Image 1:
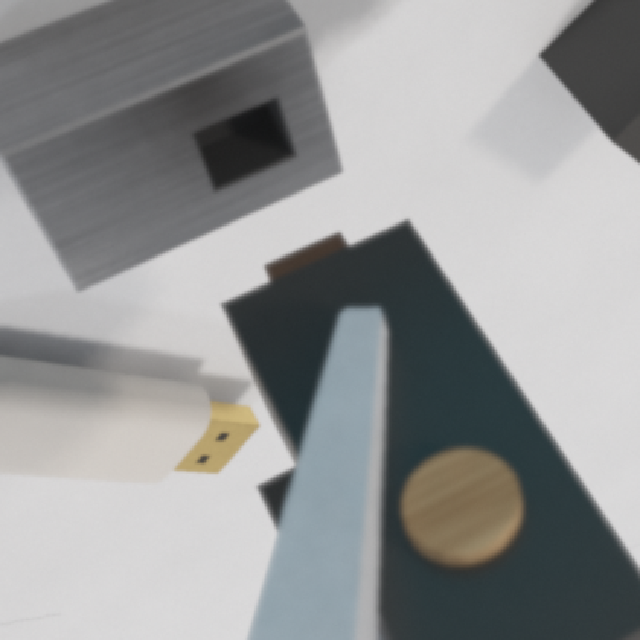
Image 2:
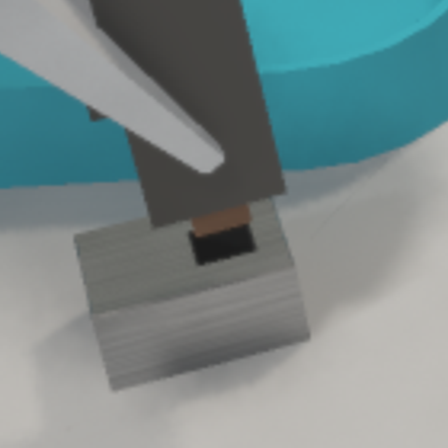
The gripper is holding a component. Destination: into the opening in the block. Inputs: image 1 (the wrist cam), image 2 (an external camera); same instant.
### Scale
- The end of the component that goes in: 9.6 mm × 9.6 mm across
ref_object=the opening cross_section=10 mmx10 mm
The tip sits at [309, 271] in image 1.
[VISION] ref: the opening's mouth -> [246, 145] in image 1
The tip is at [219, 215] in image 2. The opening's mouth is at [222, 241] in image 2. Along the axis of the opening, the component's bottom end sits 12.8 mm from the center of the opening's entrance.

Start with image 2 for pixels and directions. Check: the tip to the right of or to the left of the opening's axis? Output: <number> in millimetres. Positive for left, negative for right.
-0.6

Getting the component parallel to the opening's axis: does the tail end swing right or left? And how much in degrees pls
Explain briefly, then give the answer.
Tip at [219, 215]
30 mm back along its center line: [180, 62]
If it were straight, that would be at [185, 65]
The difference has a component of 4.7 px left
At about 6.39 px/mm, that's 4.7 / 6.39 = 0.7 mm
Its tail end leans asin(0.7 / 30) = 1° that way, so its tip points right
So: 1° right

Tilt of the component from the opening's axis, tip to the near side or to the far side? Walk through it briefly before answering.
Tip at [219, 215]
30 mm back along its center line: [180, 62]
If it were straight, that would be at [185, 65]
The difference has a component of 3.9 px to the far side
At about 3.34 px/mm, that's 3.9 / 3.34 = 1.2 mm
Its tail end leans asin(1.2 / 30) = 2° that way, so its tip points to the near side
So: near side

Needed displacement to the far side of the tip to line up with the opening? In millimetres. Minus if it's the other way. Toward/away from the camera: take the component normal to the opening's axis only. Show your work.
Image 2: tip at [219, 215], opening at [222, 241]
Image 1: tip at [309, 271], opening at [246, 145]
Let g be the gap along the axis, d the offset away from image 2's camera, and s the offset to the right in image 2
s ≈ 0.6 mm
In image 2 it looks 4.3 mm out along the axis: 0.81 g + 0.59 d = 4.3
In image 1 it looks 16.3 mm out along the axis: 0.73 g - 0.67 d + 0.13 s = 16.3
Solving: g = 12.8 mm, d = -10.3 mm
So: 10.3
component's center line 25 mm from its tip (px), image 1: [399, 428]
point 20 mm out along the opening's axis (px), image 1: [318, 262]
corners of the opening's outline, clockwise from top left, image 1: [194, 134], [276, 99], [294, 156], [216, 190]
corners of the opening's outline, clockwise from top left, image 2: [188, 232], [245, 218], [256, 250], [198, 265]
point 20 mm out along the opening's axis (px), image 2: [200, 147]
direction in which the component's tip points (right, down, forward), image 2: [0.11, 0.83, 0.55]
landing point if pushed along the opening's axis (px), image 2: [233, 275]
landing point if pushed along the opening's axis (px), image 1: [266, 200]

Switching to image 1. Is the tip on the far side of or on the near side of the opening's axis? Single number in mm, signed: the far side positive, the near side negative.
10.2
